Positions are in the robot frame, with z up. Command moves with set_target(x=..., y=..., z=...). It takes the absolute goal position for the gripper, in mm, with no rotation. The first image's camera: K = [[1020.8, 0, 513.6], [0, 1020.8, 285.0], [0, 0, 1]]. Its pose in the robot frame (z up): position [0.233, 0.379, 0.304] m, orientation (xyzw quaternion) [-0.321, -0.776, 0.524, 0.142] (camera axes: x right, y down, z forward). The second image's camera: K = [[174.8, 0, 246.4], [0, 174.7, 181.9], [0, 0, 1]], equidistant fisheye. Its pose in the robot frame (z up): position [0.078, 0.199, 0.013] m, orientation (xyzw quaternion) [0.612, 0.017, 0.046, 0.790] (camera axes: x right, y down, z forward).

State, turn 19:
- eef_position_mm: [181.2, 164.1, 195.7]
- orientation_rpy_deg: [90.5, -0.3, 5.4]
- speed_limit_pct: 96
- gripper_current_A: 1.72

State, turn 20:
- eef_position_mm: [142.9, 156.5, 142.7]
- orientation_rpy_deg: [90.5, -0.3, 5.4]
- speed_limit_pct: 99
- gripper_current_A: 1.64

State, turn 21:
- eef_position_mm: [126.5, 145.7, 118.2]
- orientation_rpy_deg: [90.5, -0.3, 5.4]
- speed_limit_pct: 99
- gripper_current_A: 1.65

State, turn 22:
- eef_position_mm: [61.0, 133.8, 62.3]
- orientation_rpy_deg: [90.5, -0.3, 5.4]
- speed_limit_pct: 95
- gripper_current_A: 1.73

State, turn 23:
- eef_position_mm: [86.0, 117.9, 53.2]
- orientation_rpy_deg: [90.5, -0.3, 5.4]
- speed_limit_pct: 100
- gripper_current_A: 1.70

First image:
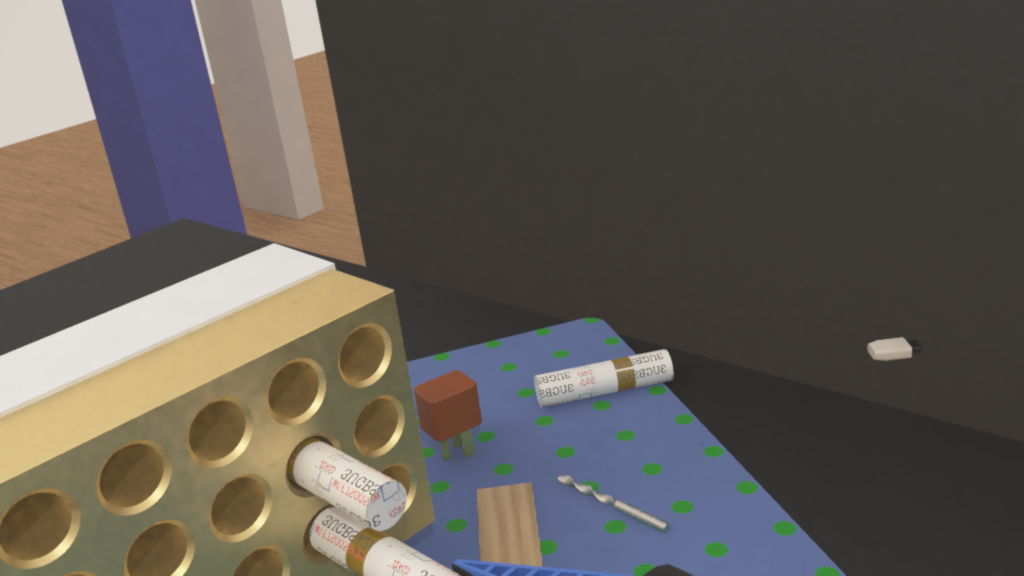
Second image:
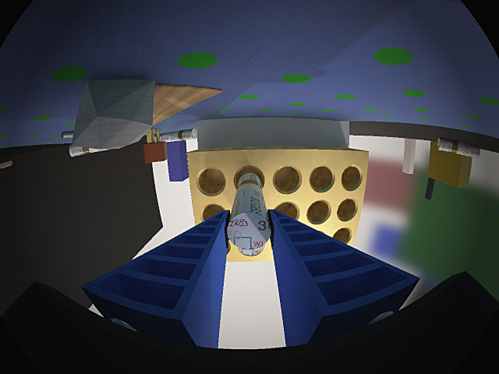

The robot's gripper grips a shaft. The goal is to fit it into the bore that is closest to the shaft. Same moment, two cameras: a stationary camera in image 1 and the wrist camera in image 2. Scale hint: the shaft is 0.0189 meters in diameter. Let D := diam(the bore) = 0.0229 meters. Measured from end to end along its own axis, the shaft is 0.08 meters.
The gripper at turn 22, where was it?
[61.0, 133.8, 62.3]
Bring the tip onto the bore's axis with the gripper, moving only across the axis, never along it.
set_target(x=85.8, y=117.9, z=50.7)
